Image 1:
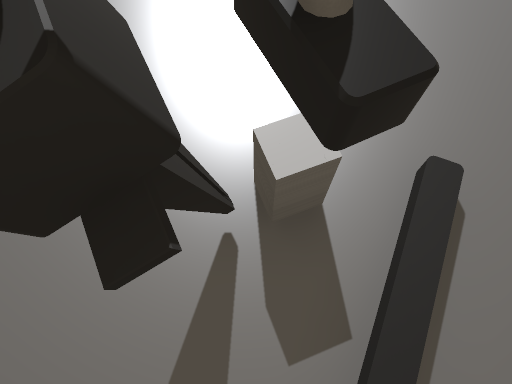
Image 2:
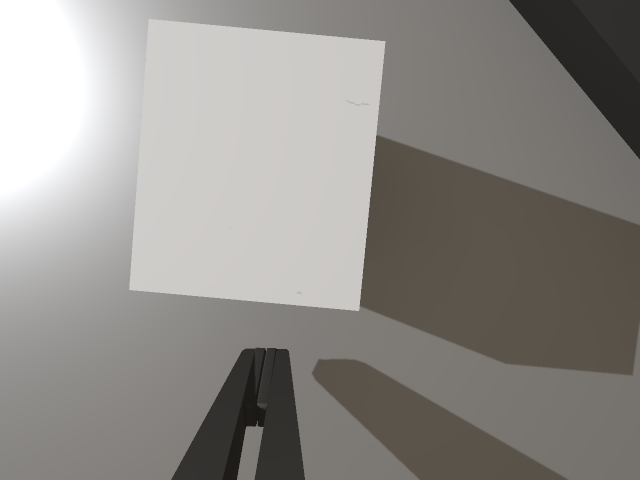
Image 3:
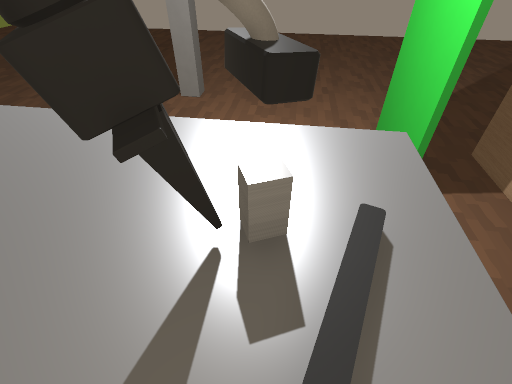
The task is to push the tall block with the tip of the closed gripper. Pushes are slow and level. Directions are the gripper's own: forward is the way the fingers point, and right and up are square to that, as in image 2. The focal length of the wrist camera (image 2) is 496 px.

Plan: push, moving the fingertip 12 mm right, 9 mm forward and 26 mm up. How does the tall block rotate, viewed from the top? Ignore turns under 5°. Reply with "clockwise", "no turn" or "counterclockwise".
counterclockwise

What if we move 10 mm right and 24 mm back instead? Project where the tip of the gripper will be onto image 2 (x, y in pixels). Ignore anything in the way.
(307, 435)
